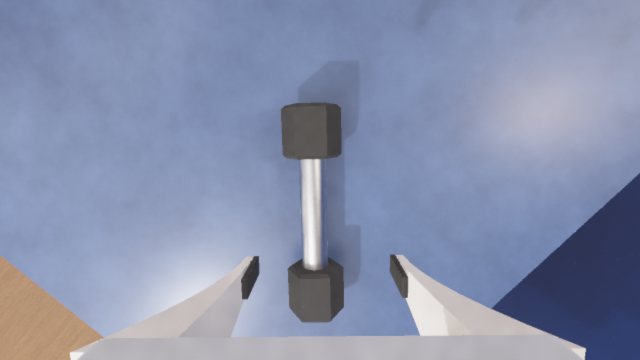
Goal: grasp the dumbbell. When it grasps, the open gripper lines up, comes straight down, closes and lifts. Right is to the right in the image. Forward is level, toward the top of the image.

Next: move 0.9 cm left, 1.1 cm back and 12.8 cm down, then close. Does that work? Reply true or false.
false
